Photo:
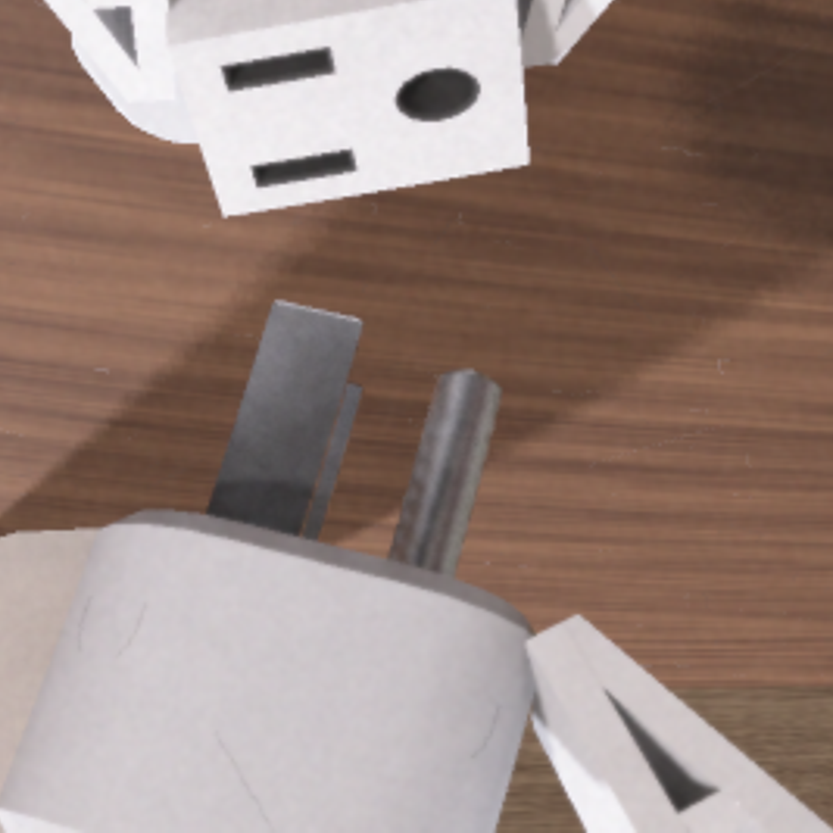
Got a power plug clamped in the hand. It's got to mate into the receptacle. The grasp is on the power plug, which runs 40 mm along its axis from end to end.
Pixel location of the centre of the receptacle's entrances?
(359, 109)
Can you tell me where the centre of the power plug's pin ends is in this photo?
(391, 361)
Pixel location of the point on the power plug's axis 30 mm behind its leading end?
(265, 771)
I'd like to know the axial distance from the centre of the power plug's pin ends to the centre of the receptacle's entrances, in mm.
18.2 mm
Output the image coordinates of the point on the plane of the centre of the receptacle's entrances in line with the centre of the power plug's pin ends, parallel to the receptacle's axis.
(364, 153)
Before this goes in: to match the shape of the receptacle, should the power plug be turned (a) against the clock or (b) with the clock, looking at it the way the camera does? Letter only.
a
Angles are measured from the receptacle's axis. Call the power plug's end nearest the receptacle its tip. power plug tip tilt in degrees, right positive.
21
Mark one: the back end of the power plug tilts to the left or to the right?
left
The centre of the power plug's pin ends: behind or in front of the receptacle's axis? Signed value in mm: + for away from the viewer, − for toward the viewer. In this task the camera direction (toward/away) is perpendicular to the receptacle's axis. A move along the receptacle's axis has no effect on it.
5.7
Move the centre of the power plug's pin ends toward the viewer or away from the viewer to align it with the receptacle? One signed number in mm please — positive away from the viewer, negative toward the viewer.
-5.7
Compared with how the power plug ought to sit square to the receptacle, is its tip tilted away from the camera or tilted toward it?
Toward it
